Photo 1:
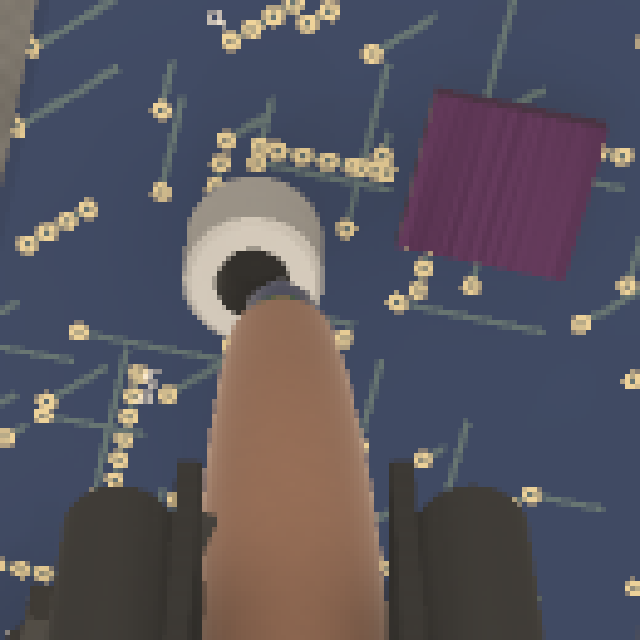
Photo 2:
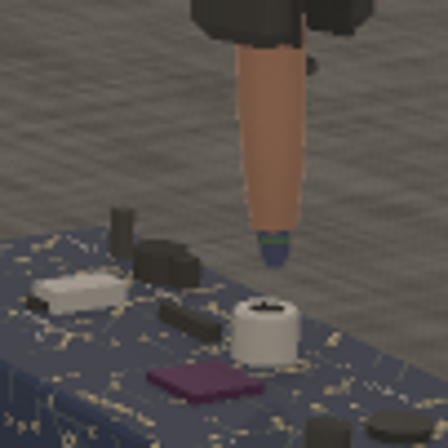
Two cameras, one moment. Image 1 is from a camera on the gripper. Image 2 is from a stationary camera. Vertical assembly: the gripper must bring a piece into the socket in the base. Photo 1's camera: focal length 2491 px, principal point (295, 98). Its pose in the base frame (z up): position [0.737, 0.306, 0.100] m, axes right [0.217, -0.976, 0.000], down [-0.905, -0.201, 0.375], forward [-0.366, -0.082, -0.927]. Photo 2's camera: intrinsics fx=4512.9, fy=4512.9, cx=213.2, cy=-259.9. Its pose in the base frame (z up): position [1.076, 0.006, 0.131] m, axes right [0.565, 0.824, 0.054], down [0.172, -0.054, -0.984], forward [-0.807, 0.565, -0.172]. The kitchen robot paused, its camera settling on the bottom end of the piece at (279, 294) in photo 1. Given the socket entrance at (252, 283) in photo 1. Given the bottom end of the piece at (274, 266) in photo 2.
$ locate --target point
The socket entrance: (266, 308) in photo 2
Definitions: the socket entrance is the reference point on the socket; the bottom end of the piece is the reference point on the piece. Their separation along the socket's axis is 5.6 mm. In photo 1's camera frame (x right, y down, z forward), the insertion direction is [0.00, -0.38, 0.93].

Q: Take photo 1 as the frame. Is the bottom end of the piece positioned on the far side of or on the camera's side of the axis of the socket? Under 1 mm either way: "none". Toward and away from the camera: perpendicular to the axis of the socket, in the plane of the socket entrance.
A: camera's side
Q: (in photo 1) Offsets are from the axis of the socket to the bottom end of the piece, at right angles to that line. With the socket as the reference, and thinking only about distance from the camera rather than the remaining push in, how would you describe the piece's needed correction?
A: Further from the camera
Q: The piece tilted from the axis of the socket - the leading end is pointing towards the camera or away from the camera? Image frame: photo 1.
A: towards
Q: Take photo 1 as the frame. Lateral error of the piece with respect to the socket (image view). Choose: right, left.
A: Right
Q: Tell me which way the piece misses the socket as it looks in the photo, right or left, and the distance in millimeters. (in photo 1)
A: Right, 1.4 millimeters
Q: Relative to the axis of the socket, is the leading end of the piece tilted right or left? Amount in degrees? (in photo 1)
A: left, 2 degrees
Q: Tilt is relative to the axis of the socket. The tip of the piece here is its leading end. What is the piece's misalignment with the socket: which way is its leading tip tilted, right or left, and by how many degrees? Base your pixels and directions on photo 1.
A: Left, 2 degrees
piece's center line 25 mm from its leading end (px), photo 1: (291, 600)
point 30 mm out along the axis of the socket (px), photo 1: (241, 597)
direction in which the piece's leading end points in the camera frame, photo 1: [-0.03, -0.45, 0.89]
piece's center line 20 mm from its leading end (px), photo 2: (271, 92)
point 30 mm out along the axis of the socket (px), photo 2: (281, 50)
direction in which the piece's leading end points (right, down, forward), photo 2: [0.02, 0.99, 0.14]
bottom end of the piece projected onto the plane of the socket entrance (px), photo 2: (272, 315)
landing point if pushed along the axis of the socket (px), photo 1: (280, 247)
